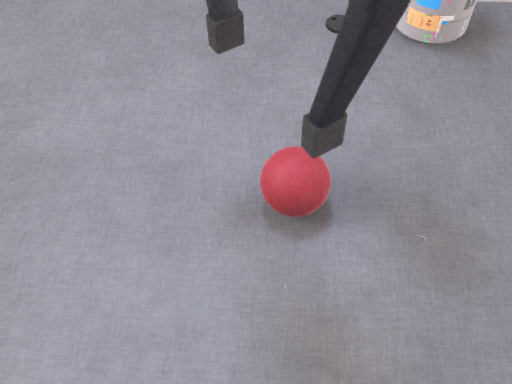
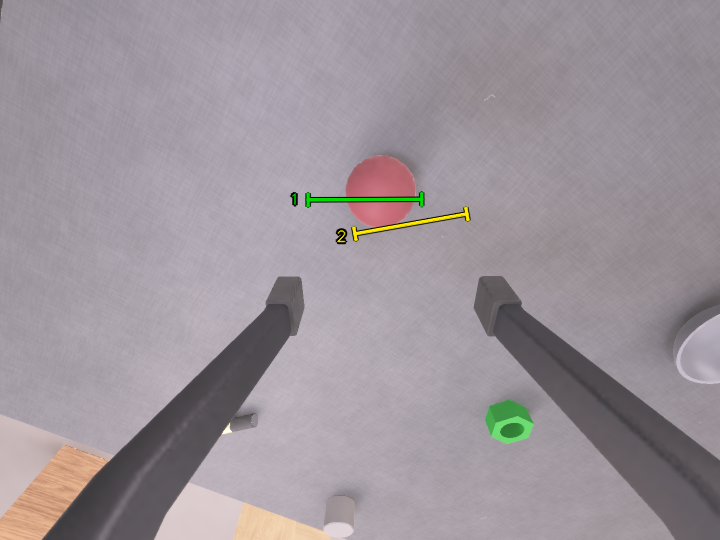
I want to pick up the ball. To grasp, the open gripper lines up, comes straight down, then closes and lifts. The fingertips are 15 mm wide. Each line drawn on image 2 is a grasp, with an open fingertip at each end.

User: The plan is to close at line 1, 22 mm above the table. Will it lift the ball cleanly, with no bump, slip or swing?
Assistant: Yes.
